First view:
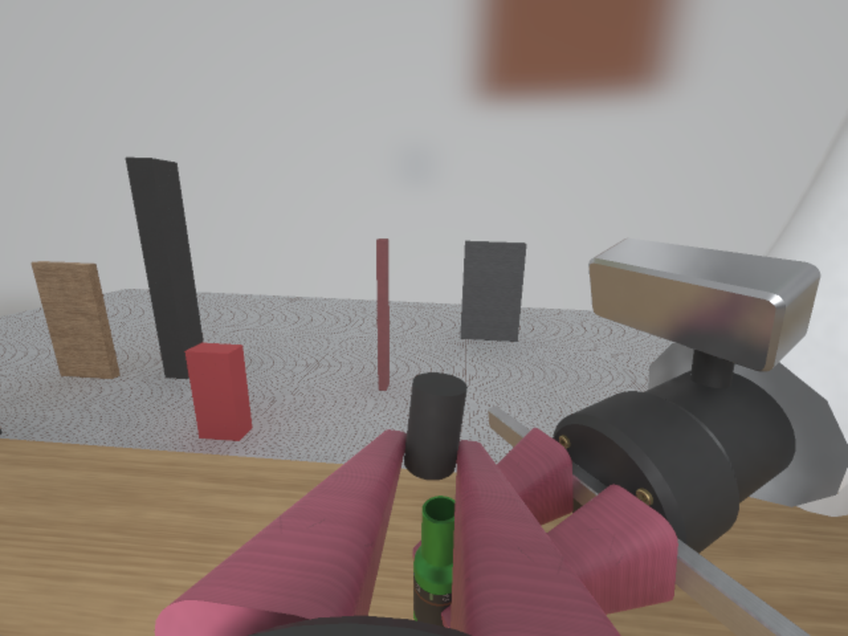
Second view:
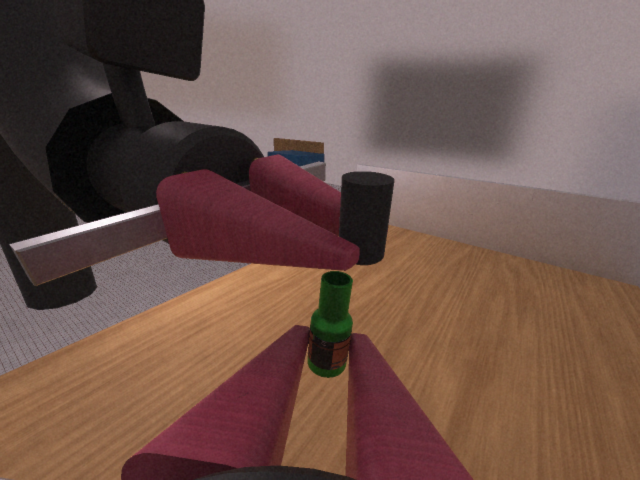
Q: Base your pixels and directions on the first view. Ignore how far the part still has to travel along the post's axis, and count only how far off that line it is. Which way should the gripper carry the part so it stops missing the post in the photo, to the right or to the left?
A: It should carry it to the right.
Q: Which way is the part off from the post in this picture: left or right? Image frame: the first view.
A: left
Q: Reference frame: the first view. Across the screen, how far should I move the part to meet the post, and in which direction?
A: 3.4 mm to the right
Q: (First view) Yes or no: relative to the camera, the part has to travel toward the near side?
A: Yes
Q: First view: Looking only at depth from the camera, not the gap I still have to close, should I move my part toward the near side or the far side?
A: Toward the near side.
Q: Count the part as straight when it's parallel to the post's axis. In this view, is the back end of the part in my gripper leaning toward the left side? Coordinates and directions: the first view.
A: No
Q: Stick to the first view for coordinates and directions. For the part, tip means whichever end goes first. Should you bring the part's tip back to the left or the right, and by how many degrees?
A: The right, 6°
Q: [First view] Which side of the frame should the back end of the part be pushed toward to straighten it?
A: Left
